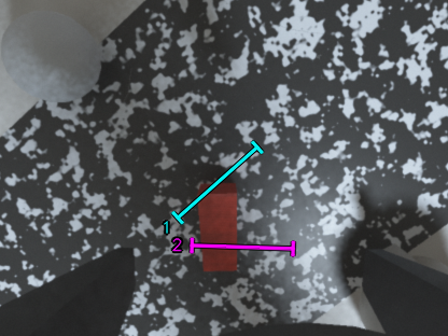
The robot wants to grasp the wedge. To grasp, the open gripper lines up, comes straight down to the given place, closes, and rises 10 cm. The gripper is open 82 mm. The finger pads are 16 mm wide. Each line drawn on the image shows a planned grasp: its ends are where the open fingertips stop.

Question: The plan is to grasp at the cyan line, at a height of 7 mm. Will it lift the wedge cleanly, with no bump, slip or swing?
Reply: No
